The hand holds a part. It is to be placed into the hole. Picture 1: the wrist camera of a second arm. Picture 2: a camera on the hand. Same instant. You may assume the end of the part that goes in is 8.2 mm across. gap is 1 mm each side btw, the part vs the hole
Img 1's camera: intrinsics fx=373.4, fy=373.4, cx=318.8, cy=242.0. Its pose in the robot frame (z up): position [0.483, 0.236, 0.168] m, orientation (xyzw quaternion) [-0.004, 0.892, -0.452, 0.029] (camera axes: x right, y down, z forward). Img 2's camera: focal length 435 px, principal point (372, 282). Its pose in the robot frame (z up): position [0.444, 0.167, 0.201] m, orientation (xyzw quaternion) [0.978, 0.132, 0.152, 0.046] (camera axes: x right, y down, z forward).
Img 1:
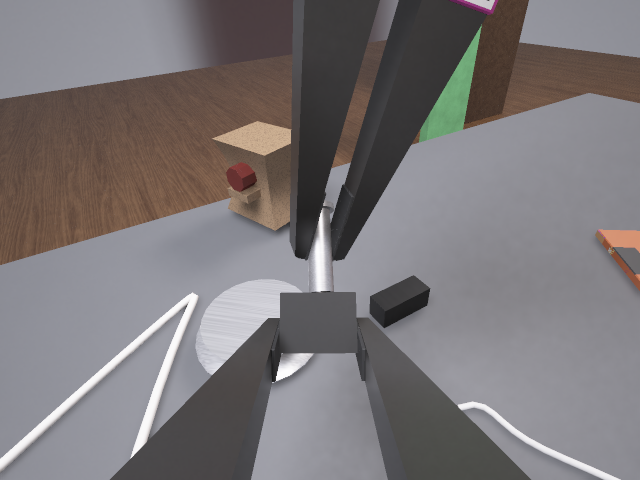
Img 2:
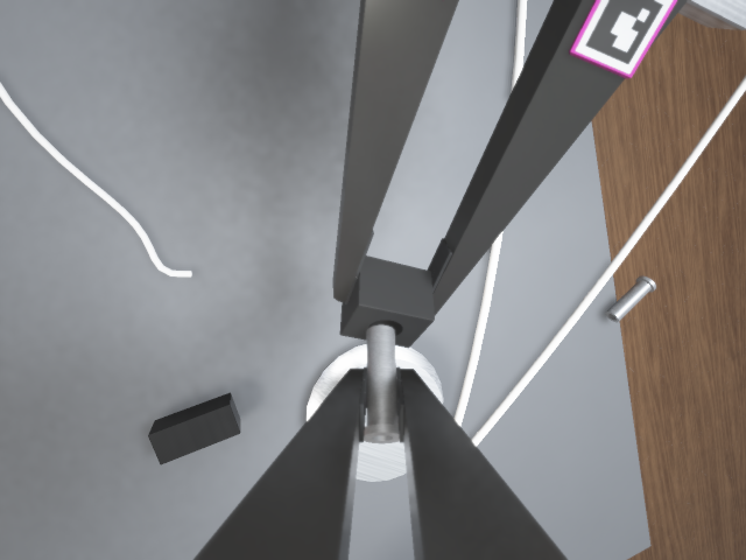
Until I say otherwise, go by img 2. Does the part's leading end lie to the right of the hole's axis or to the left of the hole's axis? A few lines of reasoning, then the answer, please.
Tip at (380, 331), hole at (385, 329)
Gap along the axis ≈ 0.7 mm
Pushed straight in, it lands at (380, 329)
Its miss has a component of 4.8 px to the left
Scale that way ≈ 3.42 px/mm
Offset = 4.8 / 3.42 = 1.4 mm
Final answer: Left
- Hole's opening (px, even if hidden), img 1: (317, 294)
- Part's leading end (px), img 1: (321, 292)
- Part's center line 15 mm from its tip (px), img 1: (319, 248)
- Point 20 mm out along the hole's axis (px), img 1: (317, 234)
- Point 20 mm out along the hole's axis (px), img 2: (385, 394)
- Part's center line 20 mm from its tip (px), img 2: (382, 398)
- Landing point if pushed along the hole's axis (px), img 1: (321, 294)
